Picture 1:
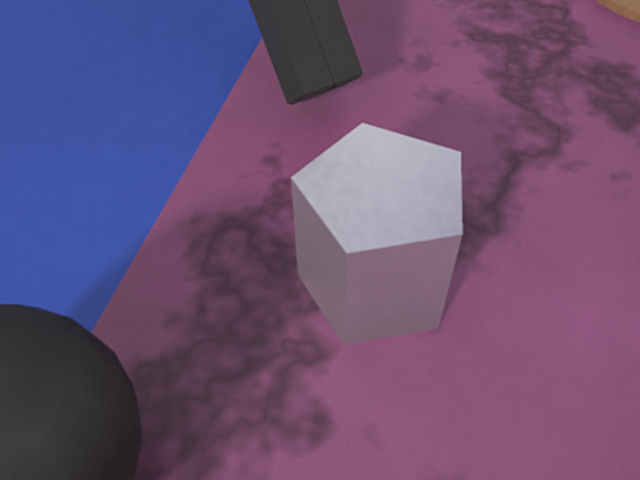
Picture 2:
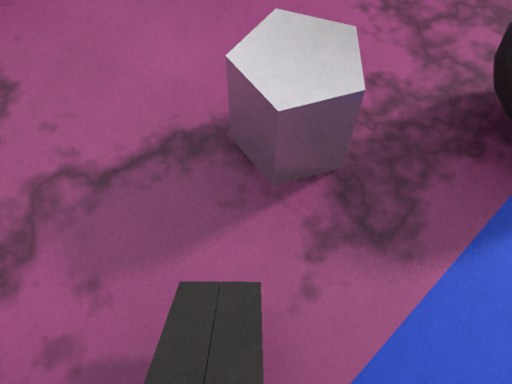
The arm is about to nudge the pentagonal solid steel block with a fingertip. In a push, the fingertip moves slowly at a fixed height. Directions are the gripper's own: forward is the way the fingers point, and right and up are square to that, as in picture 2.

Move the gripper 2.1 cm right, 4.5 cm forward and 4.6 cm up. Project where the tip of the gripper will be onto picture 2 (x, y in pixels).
[283, 142]

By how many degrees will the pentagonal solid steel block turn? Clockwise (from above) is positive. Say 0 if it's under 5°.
0

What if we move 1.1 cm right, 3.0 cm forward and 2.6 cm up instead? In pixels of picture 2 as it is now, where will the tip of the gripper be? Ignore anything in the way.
[257, 203]

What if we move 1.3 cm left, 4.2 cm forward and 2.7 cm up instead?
[194, 191]
